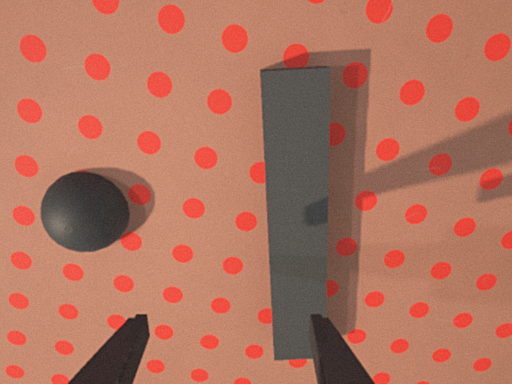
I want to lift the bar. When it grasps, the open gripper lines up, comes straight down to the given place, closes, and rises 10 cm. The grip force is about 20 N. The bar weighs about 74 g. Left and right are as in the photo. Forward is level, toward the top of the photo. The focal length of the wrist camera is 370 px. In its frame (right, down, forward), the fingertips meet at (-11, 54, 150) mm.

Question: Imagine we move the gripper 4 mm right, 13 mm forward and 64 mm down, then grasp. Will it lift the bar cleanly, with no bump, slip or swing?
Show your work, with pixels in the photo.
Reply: Open fingertips: (185, 224) and (302, 224)
Their height above the table: 5 mm
Way in: a finger hits the bar at (306, 225).
Answer: No
